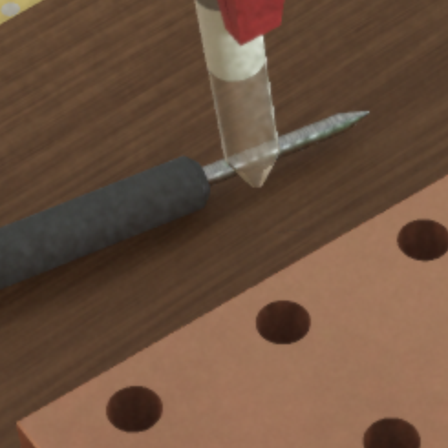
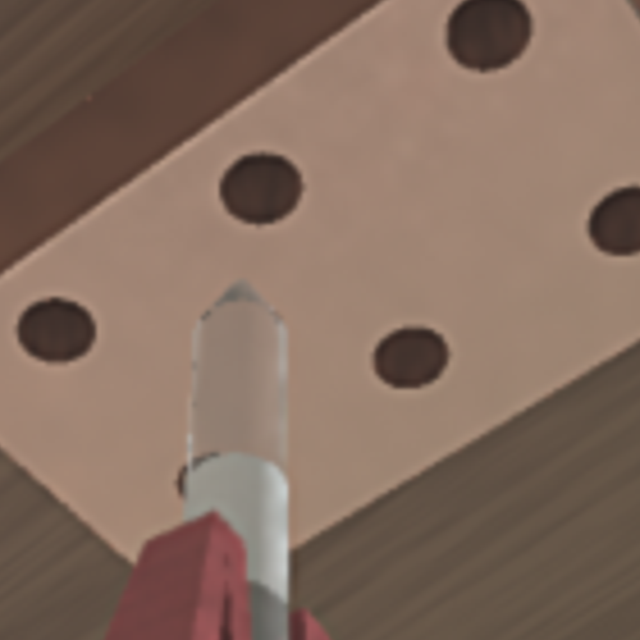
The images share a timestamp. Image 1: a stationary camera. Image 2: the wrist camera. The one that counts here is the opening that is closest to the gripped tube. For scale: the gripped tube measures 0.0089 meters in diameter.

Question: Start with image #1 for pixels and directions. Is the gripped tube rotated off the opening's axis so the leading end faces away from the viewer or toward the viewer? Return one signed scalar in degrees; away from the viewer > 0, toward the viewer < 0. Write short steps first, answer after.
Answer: If it were straight, the gripped tube would be seen about 41° from end-on
It's seen about 39° from end-on
Its back end leans 41 - 39 = 2° toward the viewer, so its leading end points away from the viewer
Final answer: 2
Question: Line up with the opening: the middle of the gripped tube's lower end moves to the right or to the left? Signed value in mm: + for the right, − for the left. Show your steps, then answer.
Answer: Leading end at (256, 182), opening at (283, 322)
Gap along the axis ≈ 29.9 mm
Pushed straight in, it lands at (261, 294)
Its miss has a component of 21.1 px to the left
Scale that way ≈ 5.67 px/mm
Offset = 21.1 / 5.67 = 3.7 mm
Final answer: 3.7
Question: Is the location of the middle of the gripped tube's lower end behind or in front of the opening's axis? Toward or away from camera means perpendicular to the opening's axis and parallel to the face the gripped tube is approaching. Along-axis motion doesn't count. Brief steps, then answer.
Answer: Image #1: leading end at (256, 182), opening at (283, 322)
Image #2: leading end at (241, 288), opening at (261, 189)
Let g be the gap along the axis, d the offset away from image #1's camera, and s the offset to the right in image #1
s ≈ -3.7 mm
In image #1 it looks 23.1 mm out along the axis: 0.6 g + 0.8 d + 0.01 s = 23.1
In image #2 it looks 9.5 mm out along the axis: 0.51 g - 0.86 d + 0.06 s = 9.5
Solving: g = 30.0 mm, d = 6.5 mm
Final answer: behind
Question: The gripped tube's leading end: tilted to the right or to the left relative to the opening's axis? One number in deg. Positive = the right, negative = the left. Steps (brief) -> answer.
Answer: Leading end at (256, 182)
30 mm back along its center line: (235, 58)
If it were straight, that would be at (251, 51)
The difference has a component of 15.5 px to the left
At about 6.6 px/mm, that's 15.5 / 6.6 = 2.3 mm
Its back end leans asin(2.3 / 30) = 4° that way, so its leading end points to the right
Final answer: 4
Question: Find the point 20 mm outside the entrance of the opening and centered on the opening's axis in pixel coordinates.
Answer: (281, 250)
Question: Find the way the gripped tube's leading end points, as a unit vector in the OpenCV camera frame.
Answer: [0.10, 0.50, 0.86]
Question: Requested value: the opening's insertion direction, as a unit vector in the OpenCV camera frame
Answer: [0.02, 0.54, 0.84]
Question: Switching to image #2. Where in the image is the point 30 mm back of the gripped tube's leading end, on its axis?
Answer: (236, 491)
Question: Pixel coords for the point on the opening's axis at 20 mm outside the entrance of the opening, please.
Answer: (274, 284)
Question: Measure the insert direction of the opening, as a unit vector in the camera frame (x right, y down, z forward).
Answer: [-0.06, -0.62, 0.78]
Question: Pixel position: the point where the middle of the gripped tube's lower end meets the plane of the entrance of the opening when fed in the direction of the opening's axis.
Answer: (225, 143)
